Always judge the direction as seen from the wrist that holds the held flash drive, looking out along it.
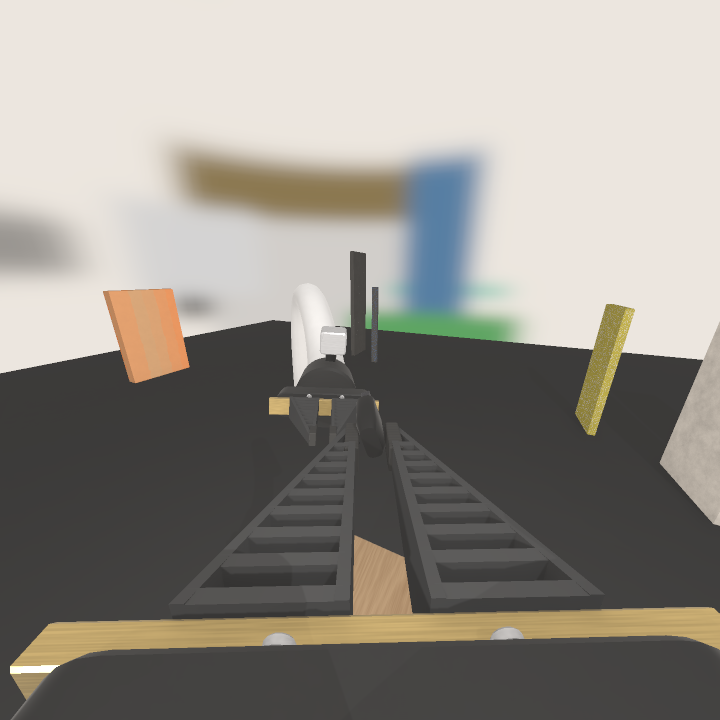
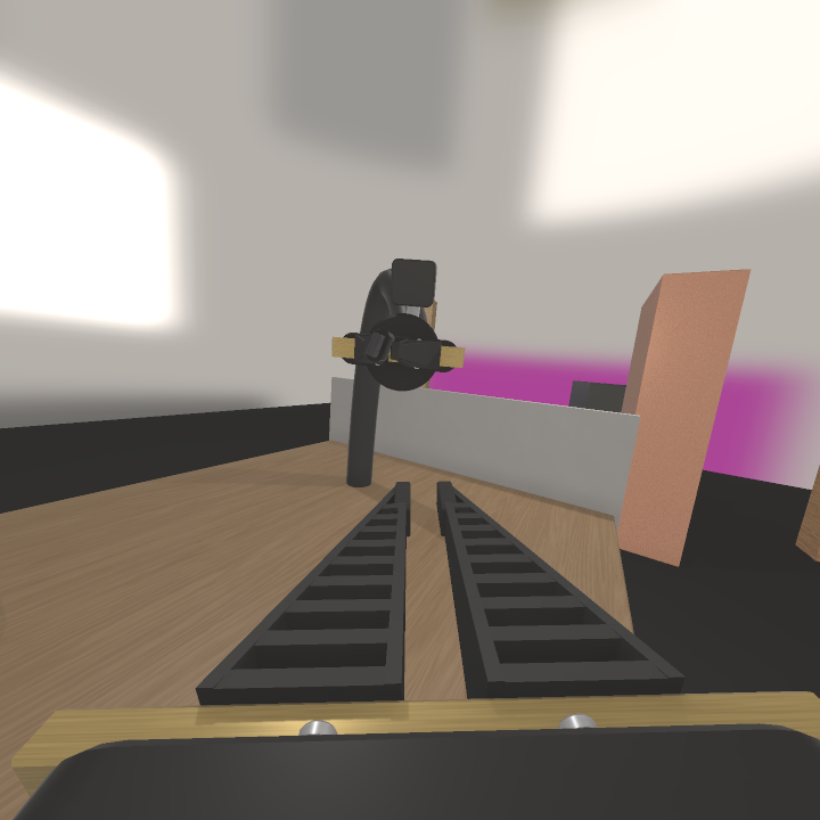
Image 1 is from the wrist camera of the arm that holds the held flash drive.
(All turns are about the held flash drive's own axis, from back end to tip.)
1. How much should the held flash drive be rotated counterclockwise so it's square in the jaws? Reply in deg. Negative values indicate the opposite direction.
-18
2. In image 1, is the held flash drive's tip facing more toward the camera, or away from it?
Away
